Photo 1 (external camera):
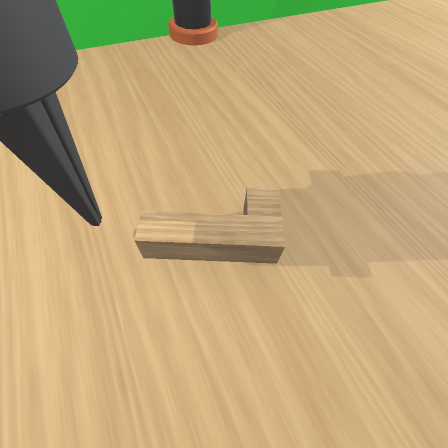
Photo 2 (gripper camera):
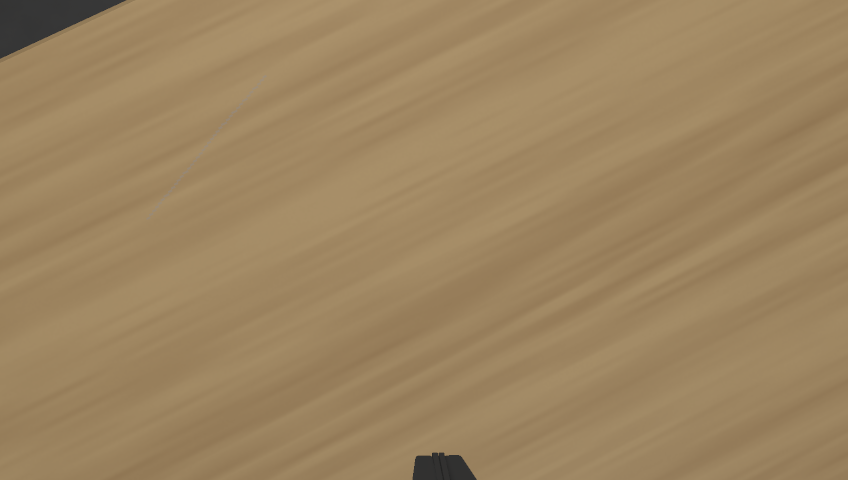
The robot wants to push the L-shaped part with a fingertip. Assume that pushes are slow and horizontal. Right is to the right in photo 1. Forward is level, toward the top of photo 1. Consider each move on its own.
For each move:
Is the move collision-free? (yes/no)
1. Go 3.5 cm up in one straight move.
yes
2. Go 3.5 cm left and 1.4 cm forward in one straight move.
yes
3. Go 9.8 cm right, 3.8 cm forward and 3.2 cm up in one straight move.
yes
